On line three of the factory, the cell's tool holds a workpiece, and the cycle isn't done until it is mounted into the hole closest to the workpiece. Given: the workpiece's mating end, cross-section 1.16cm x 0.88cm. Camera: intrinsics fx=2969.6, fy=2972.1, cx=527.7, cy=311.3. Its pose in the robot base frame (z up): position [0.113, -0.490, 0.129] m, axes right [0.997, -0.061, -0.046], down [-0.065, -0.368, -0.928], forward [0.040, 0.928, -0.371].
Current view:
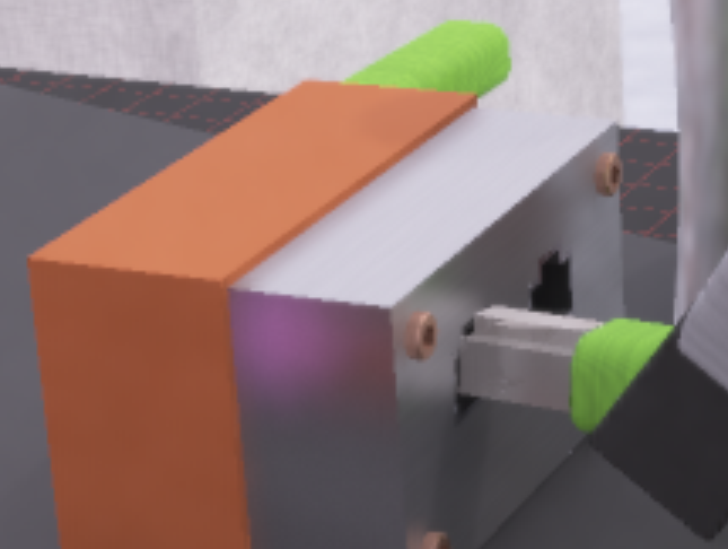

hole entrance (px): (478, 368)
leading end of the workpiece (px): (481, 355)
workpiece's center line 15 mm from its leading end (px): (596, 373)
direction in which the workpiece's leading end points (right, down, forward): [-0.89, -0.13, 0.43]
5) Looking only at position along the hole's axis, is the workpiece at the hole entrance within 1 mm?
yes
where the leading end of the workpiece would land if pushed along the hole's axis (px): (477, 354)
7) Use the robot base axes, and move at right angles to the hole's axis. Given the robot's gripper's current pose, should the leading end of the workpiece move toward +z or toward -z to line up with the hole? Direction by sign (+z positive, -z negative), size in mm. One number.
-1.8
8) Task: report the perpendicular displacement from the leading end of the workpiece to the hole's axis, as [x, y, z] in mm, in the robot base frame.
[0.0, 0.0, -1.8]
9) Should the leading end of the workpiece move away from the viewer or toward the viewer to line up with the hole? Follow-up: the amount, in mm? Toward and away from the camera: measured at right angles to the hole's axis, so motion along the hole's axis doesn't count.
away, 0.7 mm
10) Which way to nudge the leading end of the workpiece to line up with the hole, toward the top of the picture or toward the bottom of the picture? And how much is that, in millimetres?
down, 1.6 mm
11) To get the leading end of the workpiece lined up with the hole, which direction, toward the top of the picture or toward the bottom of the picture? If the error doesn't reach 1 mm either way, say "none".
down
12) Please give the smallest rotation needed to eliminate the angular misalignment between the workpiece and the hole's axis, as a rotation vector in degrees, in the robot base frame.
[0, 0, 4]
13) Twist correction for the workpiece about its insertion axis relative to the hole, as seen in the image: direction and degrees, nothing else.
counterclockwise 9°
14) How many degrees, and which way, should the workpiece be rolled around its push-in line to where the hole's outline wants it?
9° counterclockwise.
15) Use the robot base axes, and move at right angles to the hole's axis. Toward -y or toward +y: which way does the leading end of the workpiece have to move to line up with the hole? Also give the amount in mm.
0.0 mm
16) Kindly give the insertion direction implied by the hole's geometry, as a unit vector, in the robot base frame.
[-0.89, 0.45, 0.00]
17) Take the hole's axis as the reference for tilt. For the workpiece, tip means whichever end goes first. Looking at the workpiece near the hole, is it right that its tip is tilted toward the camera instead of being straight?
No
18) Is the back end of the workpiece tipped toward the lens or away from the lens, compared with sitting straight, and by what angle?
Toward the lens, 3°
